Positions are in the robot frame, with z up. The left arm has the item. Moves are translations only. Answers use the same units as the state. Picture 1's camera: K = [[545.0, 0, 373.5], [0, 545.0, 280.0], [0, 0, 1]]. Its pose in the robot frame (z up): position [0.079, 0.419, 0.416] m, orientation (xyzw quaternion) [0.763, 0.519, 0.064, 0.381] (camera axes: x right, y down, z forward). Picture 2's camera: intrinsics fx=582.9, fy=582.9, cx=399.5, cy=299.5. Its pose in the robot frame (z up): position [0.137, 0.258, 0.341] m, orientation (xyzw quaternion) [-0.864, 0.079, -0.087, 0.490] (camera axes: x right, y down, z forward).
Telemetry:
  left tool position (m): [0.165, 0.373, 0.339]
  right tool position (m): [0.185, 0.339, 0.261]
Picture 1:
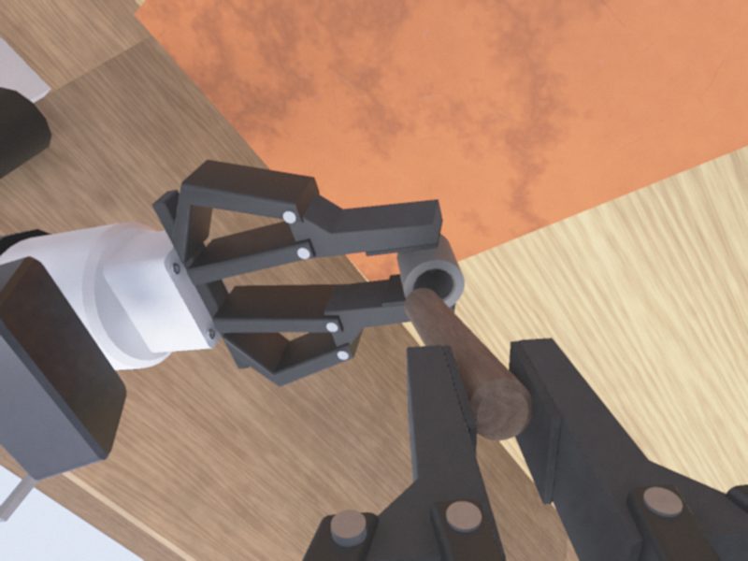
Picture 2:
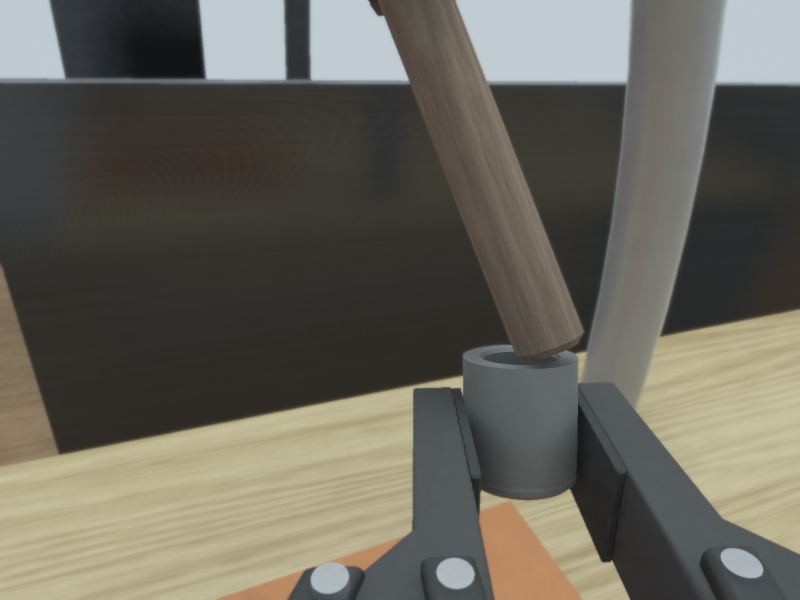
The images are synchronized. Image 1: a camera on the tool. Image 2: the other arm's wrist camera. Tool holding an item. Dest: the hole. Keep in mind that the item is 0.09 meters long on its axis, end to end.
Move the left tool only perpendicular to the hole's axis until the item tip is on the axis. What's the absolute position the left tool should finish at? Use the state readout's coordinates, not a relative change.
[0.162, 0.379, 0.336]
